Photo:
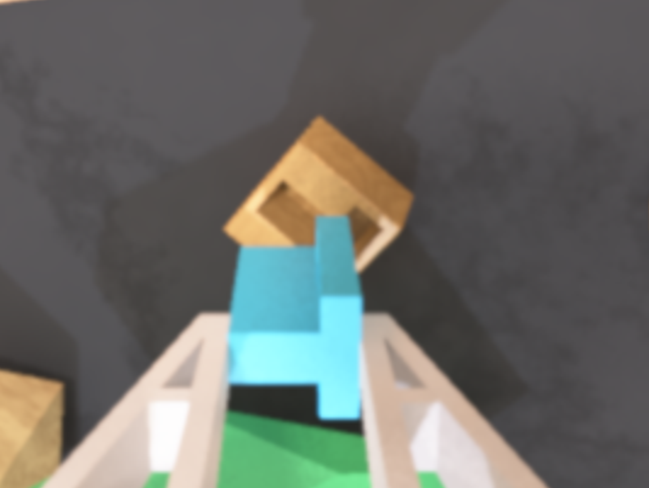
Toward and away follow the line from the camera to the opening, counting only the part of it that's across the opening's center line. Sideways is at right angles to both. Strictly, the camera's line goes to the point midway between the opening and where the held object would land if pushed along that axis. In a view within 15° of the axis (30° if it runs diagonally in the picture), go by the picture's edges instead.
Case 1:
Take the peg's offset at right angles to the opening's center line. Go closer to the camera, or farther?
Closer.
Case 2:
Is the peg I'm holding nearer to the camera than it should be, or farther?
It's farther than it should be.
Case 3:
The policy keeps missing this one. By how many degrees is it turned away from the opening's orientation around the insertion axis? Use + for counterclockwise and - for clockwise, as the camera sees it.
38°
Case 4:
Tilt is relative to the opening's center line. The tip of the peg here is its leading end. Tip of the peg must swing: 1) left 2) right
2
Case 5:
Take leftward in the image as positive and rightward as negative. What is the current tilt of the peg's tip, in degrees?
11°
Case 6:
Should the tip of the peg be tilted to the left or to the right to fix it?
The tip should be tilted to the right.
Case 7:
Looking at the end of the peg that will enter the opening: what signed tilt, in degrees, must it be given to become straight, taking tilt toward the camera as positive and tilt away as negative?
11°
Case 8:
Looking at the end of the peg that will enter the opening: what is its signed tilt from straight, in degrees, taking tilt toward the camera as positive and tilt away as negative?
-11°
